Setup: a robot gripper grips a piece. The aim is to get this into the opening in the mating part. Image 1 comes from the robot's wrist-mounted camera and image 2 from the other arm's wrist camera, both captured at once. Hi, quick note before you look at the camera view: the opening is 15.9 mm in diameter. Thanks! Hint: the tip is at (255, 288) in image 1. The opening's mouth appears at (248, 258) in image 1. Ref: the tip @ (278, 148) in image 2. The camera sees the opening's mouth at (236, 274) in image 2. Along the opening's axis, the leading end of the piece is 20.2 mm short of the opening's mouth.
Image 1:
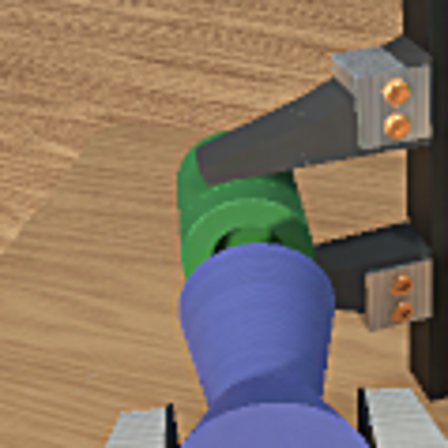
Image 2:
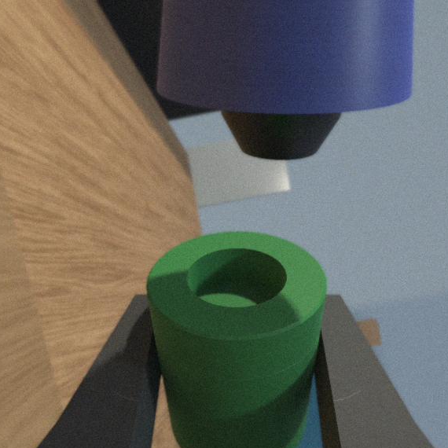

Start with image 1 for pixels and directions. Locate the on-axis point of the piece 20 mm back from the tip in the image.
(260, 351)
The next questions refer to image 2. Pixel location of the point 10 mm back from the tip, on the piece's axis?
(283, 60)
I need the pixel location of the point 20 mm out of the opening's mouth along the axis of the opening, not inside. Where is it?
(235, 149)
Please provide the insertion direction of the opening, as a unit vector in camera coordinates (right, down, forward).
[0.00, 0.79, 0.61]
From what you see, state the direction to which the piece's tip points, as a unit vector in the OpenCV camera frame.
[0.00, 0.82, 0.57]
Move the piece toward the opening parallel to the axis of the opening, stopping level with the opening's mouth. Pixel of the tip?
(272, 274)
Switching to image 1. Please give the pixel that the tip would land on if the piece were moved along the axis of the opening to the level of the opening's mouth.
(245, 235)
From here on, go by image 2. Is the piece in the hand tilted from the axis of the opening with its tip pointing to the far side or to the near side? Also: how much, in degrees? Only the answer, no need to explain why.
near side, 3 degrees
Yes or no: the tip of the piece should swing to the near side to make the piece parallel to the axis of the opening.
no
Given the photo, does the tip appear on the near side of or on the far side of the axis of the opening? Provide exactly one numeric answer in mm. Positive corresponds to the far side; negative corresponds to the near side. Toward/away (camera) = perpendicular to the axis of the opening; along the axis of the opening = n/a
0
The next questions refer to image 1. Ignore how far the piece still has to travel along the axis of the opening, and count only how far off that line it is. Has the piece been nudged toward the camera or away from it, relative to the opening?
Toward it
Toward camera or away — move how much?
6 mm away from the camera.
